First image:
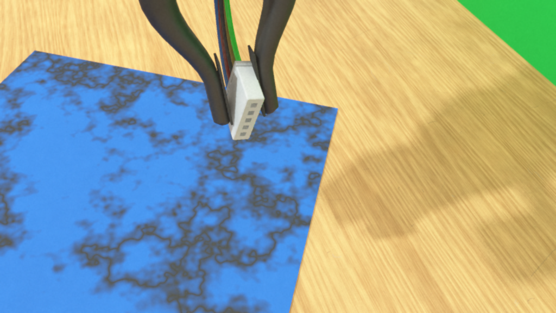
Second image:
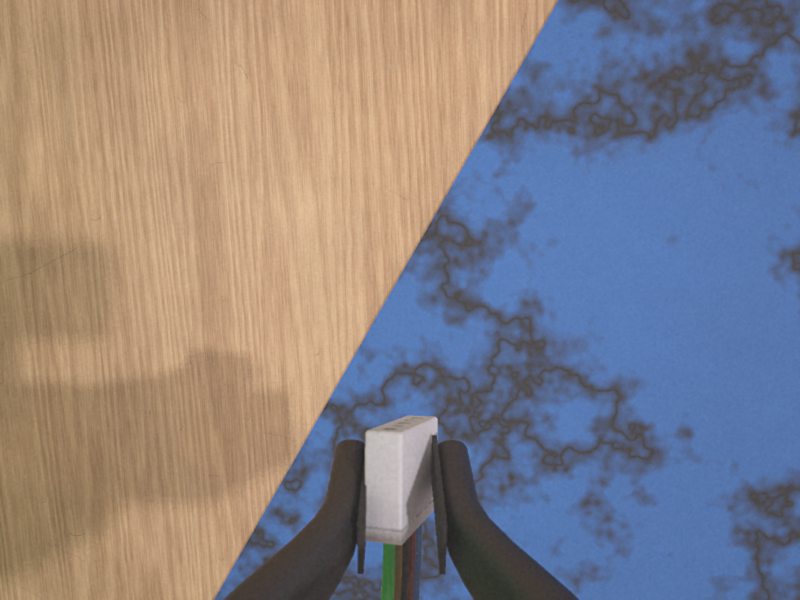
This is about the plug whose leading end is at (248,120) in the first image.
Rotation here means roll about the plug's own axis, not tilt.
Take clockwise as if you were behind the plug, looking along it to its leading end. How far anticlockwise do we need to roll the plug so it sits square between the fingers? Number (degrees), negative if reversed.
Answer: -18.4

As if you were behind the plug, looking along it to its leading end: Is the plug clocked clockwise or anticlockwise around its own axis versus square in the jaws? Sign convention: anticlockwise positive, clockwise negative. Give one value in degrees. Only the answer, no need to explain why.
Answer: 18.4

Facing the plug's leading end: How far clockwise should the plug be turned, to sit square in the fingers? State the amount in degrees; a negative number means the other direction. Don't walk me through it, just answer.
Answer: -18.4
